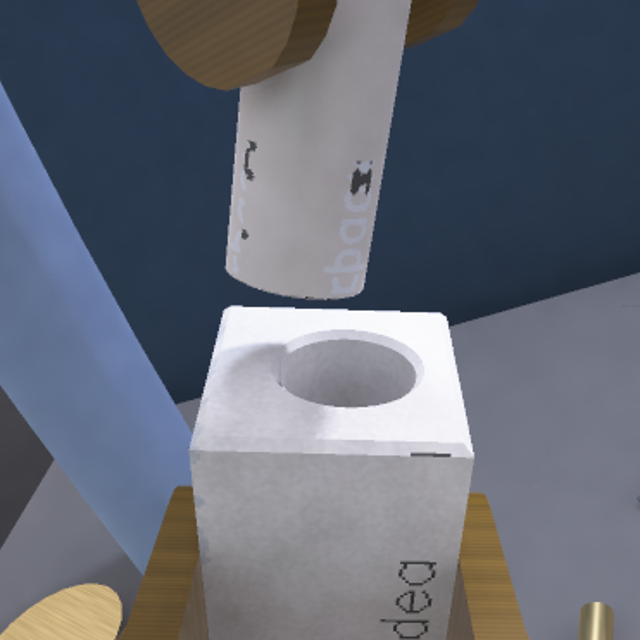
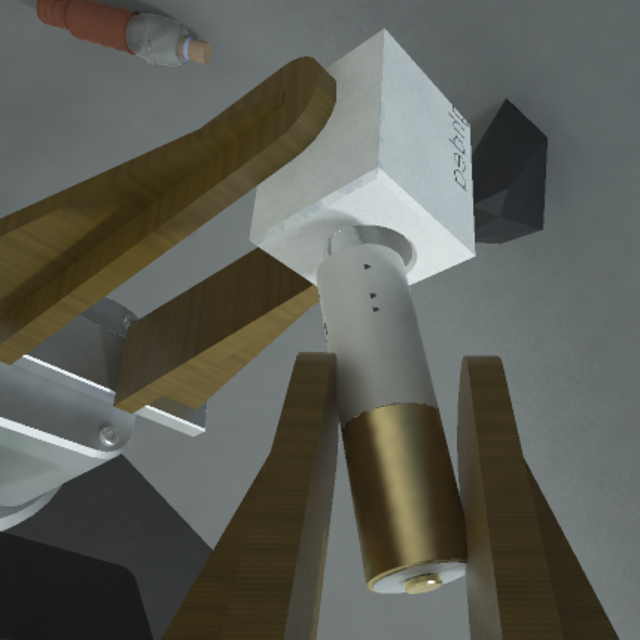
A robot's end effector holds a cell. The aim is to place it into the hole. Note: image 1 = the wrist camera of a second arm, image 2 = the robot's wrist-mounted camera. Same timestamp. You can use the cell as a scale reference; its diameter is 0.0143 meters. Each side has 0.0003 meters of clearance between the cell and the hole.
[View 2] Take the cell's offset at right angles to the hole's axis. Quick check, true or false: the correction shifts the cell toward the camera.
False
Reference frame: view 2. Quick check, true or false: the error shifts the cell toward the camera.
True
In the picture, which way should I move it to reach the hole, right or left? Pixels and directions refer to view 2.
right
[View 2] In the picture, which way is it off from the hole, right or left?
left
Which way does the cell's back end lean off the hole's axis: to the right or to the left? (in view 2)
Right
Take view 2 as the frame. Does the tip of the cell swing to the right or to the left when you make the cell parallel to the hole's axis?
Right
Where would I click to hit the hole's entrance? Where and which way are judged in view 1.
(347, 365)
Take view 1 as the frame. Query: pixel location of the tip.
(294, 279)
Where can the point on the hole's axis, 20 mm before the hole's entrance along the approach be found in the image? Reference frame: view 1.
(354, 173)
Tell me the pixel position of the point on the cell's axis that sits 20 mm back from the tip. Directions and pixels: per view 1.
(322, 63)
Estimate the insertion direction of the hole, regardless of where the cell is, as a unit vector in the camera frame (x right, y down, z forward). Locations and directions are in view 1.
[-0.04, 0.77, 0.63]
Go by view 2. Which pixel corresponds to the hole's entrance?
(370, 255)
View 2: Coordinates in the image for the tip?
(360, 270)
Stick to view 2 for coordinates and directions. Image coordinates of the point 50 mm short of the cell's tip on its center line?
(422, 578)
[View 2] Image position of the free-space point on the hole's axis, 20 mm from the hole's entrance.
(365, 354)
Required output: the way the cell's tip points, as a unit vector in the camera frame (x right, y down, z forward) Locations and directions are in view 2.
[-0.20, -0.85, 0.48]
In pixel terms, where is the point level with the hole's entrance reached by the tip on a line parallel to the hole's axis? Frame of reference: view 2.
(362, 231)
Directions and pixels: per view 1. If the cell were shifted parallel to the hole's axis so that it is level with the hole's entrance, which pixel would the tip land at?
(295, 349)
